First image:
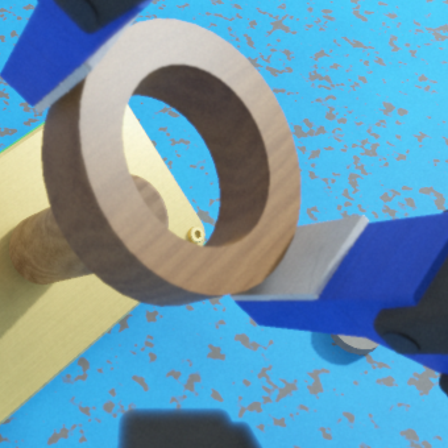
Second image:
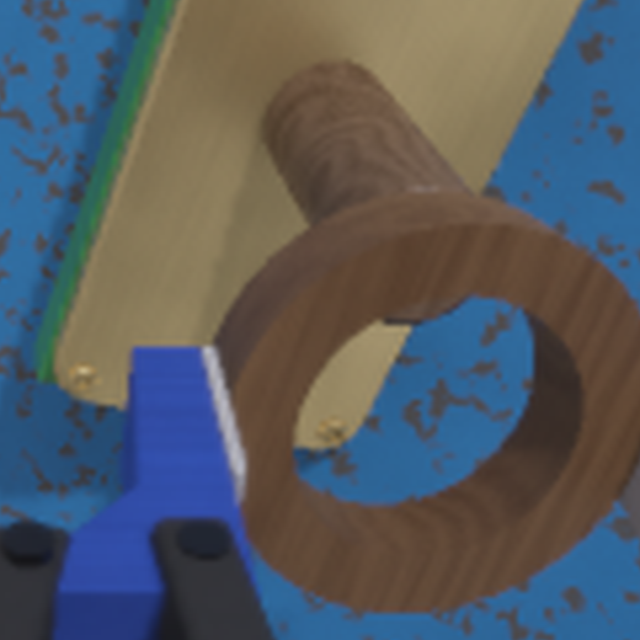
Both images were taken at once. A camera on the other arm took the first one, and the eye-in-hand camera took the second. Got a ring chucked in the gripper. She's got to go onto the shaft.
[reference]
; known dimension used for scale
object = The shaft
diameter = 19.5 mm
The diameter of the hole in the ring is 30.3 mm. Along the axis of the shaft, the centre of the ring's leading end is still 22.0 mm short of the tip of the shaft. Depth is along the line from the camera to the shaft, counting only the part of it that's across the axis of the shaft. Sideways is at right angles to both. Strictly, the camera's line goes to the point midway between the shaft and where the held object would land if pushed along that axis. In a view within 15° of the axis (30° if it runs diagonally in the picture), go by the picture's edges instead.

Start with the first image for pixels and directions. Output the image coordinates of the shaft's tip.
(134, 217)

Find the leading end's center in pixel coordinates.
(154, 178)

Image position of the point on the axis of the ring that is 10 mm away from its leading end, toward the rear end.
(192, 158)

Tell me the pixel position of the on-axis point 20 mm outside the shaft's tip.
(191, 197)

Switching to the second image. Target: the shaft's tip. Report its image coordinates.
(423, 265)

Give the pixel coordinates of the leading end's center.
(399, 387)

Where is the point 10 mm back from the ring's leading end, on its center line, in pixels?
(431, 425)

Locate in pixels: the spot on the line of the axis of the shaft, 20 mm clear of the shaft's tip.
(477, 346)

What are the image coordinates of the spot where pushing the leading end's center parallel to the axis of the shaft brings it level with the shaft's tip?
(349, 295)

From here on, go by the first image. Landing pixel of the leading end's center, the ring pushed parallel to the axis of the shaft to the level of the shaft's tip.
(95, 203)

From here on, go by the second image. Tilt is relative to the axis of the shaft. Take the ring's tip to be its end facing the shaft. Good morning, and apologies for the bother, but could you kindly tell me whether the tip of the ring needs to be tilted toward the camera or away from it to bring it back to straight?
Toward

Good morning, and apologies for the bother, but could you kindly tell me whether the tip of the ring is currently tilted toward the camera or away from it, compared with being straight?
Away
